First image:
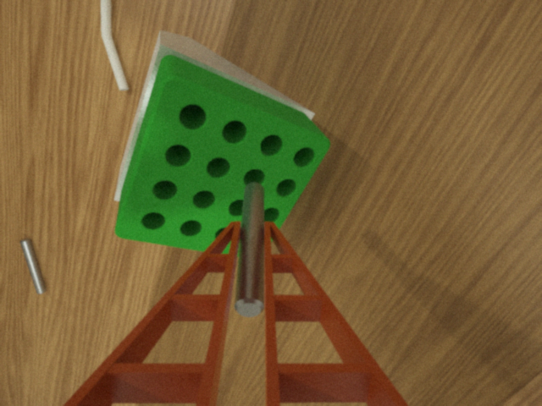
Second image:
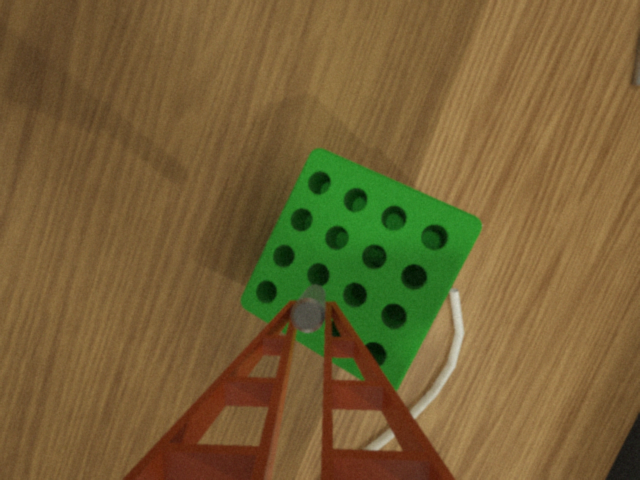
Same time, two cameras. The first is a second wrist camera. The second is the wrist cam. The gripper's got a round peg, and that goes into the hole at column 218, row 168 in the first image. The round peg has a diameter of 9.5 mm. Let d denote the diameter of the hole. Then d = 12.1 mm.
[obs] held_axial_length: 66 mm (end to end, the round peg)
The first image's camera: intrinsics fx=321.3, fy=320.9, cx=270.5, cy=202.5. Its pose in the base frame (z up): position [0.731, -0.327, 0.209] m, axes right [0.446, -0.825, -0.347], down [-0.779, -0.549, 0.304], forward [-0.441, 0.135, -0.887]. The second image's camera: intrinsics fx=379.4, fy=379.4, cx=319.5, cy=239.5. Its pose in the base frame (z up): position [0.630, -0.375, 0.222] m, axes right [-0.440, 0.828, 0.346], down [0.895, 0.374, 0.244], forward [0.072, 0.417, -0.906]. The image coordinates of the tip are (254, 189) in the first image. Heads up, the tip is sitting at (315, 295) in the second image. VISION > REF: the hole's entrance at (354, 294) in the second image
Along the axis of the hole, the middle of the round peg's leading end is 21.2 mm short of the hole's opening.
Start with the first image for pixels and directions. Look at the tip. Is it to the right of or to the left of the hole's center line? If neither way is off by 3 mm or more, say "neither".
Right
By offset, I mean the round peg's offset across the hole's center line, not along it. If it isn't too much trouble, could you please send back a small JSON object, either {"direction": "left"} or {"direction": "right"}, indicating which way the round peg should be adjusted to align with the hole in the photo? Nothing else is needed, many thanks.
{"direction": "left"}
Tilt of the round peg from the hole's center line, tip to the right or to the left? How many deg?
Right, 14°
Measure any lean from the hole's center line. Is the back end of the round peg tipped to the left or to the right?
left
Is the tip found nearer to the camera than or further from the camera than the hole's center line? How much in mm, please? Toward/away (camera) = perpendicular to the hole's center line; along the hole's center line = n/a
Further, 4.3 mm
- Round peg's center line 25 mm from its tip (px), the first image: (252, 224)
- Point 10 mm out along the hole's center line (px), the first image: (221, 178)
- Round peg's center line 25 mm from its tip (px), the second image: (313, 300)
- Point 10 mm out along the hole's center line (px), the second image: (350, 296)
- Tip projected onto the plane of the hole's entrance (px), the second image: (327, 291)
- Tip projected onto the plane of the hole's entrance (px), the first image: (245, 167)
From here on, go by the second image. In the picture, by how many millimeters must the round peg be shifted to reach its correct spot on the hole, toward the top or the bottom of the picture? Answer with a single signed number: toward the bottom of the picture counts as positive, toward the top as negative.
+1.3 mm
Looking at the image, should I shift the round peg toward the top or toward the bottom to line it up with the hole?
Shift it toward the bottom of the image.
